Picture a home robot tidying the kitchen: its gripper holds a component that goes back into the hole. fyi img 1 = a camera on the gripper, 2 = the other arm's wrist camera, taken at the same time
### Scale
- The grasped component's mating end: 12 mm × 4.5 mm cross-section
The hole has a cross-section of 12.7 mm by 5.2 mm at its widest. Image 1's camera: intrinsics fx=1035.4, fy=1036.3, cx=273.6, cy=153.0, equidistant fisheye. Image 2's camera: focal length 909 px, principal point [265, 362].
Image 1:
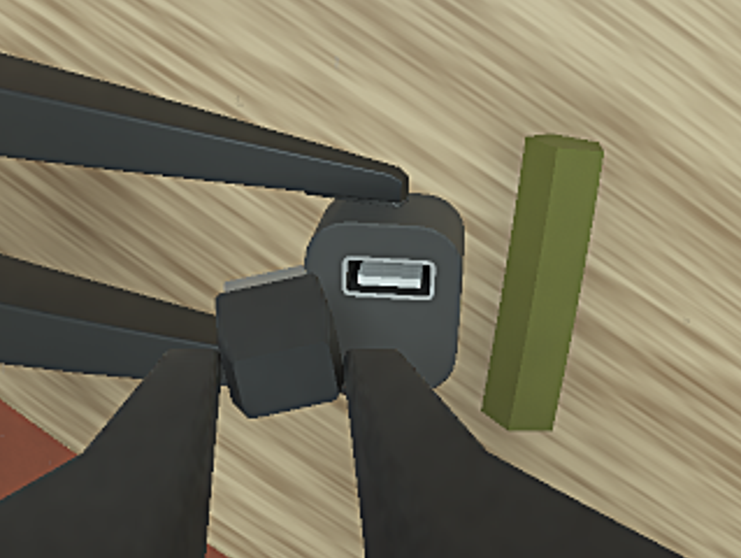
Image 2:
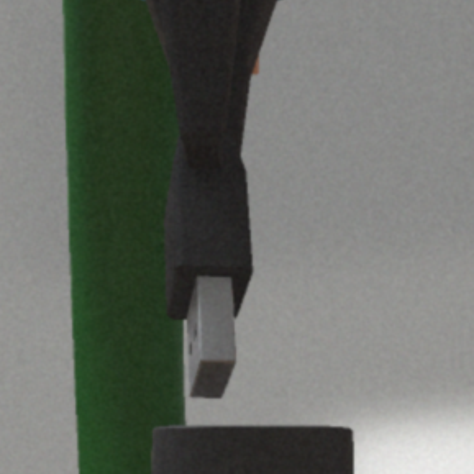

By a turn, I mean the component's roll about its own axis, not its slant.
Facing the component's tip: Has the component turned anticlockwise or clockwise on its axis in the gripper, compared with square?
clockwise
